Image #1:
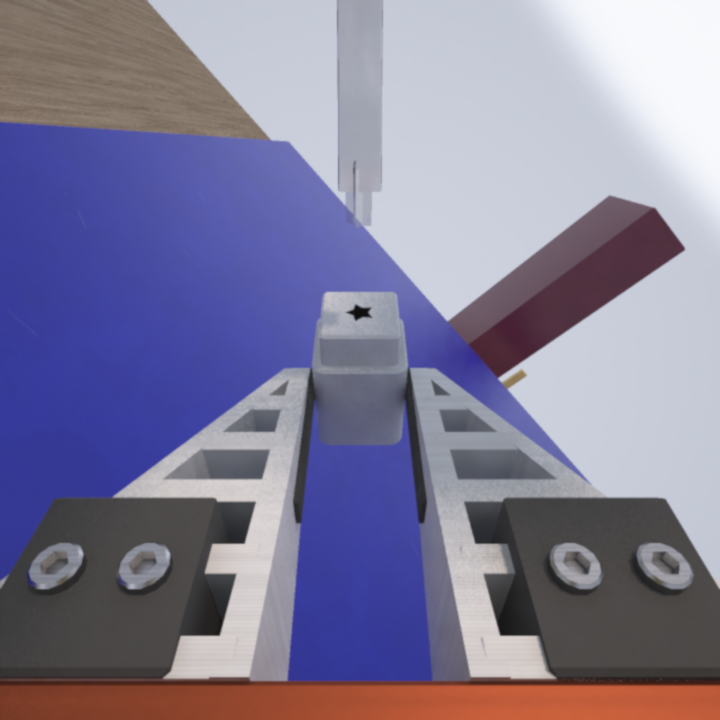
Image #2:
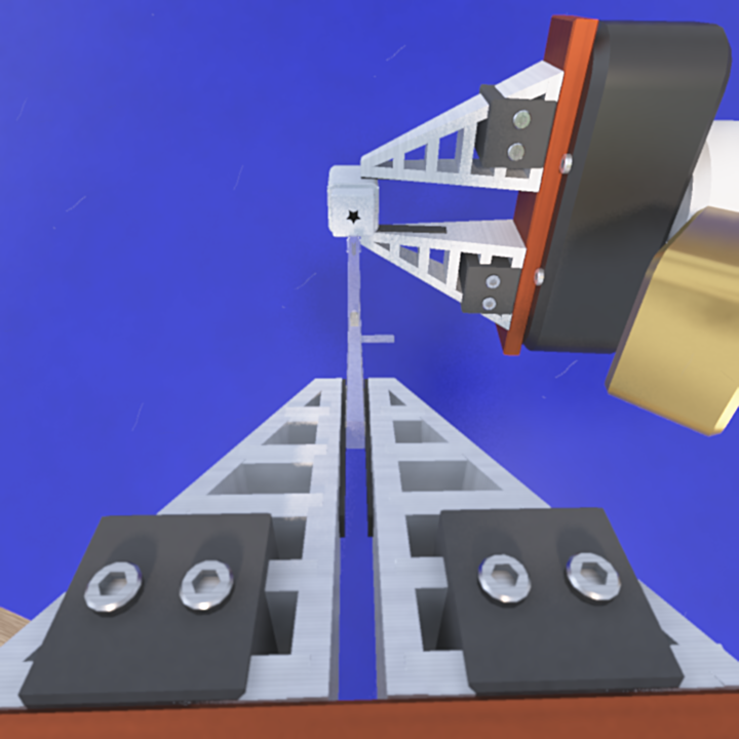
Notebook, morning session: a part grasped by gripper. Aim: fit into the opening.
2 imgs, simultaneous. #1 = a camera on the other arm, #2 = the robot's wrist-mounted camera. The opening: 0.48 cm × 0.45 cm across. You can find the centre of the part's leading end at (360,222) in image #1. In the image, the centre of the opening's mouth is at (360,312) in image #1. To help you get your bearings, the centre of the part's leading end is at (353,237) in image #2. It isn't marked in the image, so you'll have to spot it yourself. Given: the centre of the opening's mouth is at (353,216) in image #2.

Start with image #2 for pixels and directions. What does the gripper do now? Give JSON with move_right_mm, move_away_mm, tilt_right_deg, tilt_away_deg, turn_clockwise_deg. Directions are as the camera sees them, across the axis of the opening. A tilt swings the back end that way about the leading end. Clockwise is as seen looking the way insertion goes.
{"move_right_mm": 0.0, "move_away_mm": 0.0, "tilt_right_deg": 0, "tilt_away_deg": 0, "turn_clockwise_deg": 0}
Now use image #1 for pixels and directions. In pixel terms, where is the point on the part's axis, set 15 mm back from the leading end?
(360,107)
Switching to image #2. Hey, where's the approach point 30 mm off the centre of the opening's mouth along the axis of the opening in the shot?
(353,259)
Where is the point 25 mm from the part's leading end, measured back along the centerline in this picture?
(354,279)
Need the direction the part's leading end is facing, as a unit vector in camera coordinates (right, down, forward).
[-0.03, -0.61, 0.79]
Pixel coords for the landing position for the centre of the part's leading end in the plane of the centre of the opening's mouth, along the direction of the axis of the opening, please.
(353,216)
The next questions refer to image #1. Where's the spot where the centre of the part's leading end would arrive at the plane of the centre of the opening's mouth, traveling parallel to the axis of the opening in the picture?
(360,312)
